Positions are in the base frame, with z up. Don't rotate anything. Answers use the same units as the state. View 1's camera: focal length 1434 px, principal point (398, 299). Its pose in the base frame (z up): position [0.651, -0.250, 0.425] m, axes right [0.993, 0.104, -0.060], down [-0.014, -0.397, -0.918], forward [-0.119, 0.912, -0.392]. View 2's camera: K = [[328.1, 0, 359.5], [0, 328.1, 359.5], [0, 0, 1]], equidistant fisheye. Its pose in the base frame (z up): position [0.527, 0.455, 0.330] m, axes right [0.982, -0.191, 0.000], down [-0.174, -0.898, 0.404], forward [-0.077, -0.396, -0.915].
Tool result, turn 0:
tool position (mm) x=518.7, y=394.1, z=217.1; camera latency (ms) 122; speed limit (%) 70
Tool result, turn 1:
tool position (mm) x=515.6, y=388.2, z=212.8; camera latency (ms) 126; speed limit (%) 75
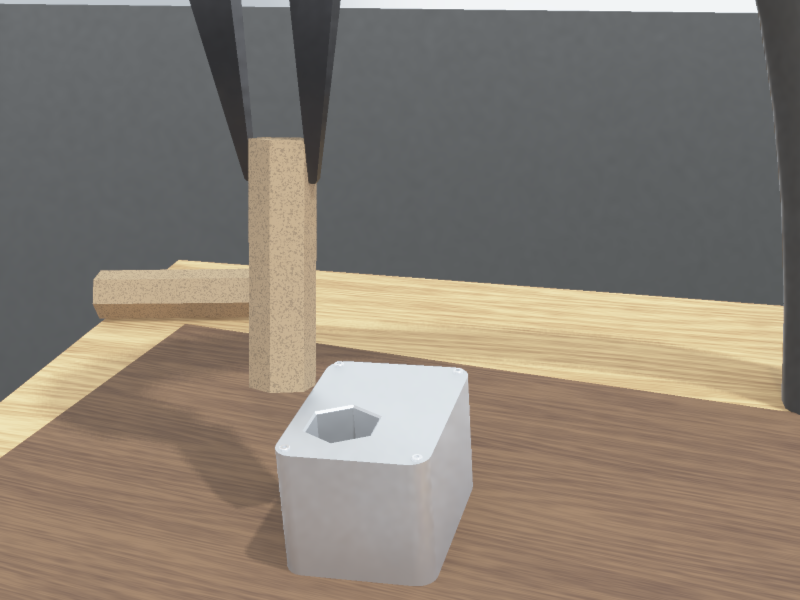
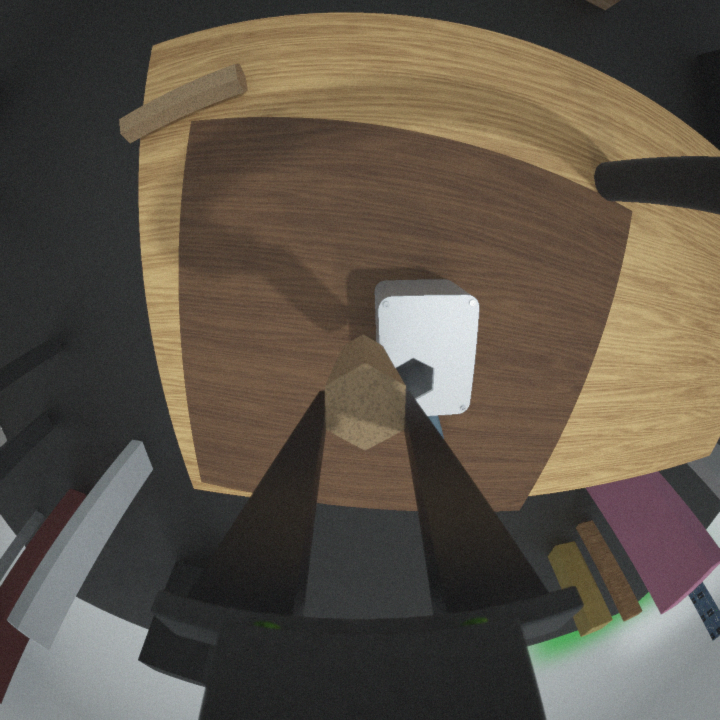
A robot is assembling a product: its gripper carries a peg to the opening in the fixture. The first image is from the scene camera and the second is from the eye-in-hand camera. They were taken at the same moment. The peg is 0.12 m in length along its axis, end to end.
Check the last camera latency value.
126 ms
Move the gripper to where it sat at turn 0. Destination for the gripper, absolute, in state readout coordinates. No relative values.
x=518.7, y=394.1, z=217.1
